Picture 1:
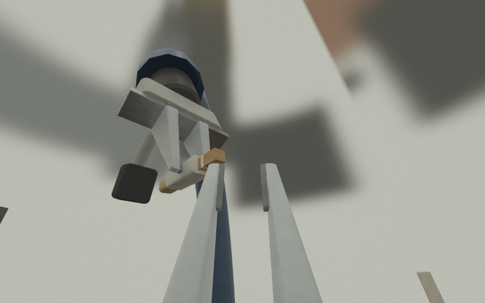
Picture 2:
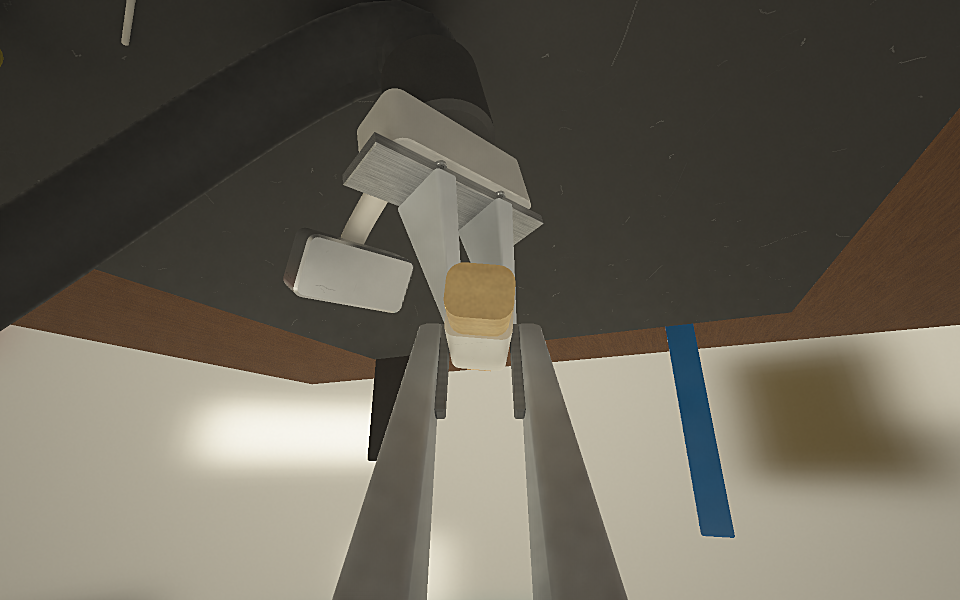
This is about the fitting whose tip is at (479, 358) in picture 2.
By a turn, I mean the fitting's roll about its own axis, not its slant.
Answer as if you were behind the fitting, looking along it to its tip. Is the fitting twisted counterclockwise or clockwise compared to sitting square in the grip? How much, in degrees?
5° clockwise

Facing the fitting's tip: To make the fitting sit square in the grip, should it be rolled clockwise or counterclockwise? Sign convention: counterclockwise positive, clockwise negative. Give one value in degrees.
-5

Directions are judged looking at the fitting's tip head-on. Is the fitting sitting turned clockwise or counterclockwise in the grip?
Counterclockwise

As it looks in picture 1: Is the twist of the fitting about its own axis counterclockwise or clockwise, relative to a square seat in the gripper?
Counterclockwise

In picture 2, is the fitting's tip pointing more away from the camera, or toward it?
Away
